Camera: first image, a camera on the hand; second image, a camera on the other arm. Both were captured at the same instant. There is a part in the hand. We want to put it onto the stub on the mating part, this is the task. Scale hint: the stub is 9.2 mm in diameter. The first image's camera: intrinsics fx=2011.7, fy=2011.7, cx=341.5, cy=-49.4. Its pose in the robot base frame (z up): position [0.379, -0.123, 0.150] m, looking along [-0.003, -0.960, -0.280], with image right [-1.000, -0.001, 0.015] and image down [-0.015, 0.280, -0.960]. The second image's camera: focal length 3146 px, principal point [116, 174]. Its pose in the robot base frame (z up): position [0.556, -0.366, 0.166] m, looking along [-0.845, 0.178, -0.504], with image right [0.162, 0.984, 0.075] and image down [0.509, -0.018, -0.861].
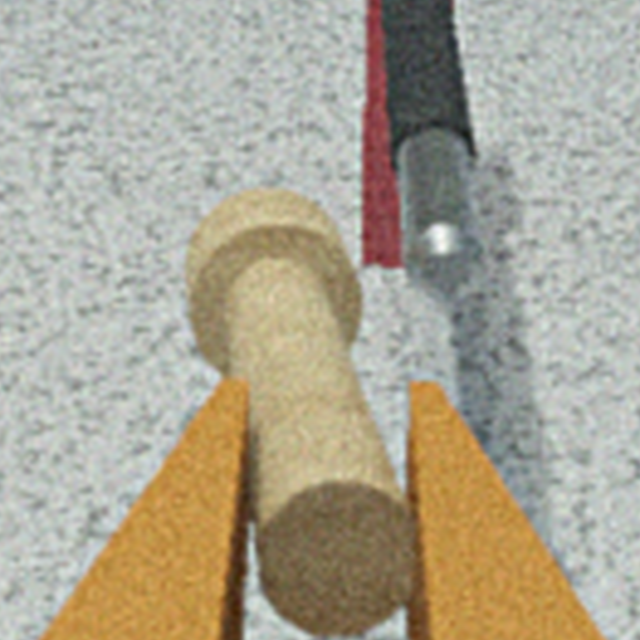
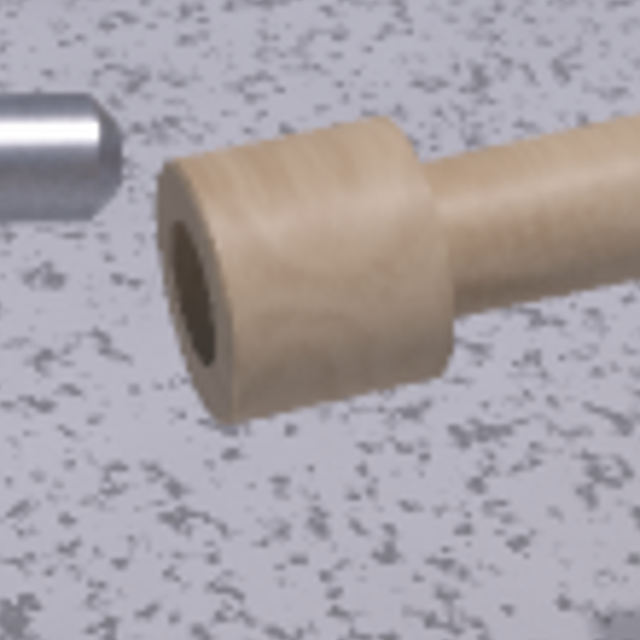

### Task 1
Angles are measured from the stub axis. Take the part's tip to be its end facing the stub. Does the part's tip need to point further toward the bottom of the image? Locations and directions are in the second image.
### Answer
No
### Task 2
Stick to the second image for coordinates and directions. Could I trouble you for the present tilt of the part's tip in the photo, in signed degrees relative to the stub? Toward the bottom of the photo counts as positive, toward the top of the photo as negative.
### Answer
+10.5°
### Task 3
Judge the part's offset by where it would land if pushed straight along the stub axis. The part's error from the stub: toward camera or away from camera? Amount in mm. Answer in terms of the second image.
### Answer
Toward camera, 17.5 mm.
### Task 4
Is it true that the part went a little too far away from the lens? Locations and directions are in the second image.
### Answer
No
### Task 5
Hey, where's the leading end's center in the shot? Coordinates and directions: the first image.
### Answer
[265, 266]
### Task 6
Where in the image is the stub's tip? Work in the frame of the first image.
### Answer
[446, 272]
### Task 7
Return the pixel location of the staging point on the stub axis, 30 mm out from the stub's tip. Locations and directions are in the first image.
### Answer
[461, 407]
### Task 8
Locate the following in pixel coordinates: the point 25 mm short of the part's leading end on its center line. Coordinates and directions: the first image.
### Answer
[284, 341]
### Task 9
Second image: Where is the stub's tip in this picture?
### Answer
[116, 157]
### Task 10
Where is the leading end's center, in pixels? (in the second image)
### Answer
[192, 293]
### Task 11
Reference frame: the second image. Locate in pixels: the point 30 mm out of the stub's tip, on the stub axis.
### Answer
[522, 150]
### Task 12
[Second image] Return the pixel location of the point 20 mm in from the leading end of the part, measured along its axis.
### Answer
[478, 231]
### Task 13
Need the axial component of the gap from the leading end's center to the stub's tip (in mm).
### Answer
1.7
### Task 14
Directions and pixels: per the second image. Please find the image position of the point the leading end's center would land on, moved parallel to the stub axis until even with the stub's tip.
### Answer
[166, 294]
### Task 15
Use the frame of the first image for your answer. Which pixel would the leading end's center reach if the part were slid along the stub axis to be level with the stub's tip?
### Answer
[266, 259]
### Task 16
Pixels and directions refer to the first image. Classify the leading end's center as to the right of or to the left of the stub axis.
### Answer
left
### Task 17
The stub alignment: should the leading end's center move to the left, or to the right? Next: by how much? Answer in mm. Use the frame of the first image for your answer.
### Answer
19.8 mm right
